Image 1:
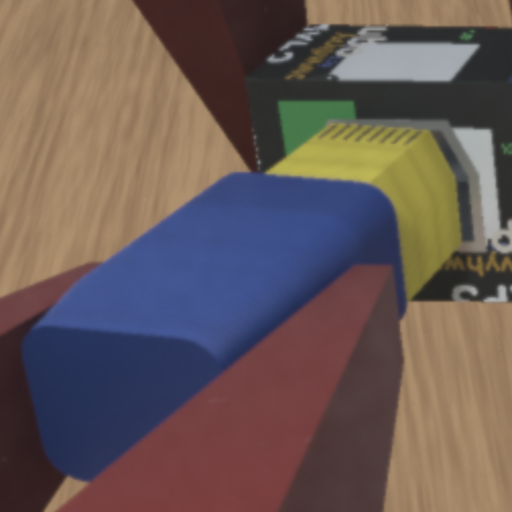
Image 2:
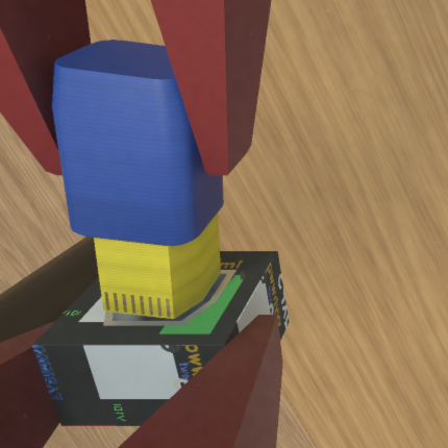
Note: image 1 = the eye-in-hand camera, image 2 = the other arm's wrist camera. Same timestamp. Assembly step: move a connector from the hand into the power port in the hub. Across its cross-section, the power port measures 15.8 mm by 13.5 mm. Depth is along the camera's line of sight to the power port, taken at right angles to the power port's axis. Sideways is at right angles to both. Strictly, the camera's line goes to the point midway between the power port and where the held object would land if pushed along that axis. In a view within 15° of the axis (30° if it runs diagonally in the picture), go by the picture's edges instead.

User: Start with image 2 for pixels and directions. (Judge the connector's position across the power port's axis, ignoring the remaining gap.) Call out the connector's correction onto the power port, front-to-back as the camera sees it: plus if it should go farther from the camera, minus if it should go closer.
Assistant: +1.3 mm
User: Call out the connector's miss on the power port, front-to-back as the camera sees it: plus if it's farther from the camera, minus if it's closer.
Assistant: -1.3 mm
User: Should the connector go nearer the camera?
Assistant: No
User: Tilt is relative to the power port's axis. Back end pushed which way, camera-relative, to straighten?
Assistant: Away from the camera.
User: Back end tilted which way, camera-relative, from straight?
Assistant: Toward the camera.
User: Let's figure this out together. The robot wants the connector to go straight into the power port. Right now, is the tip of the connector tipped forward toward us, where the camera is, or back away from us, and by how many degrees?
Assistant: Back away from us, 4 degrees.
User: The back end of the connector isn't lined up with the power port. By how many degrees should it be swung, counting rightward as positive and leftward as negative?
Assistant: -7°
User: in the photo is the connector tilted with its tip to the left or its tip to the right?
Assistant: left
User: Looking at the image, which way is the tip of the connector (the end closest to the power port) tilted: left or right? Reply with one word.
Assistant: left
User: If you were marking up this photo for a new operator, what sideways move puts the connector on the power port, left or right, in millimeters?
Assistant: Right, 0.9 mm
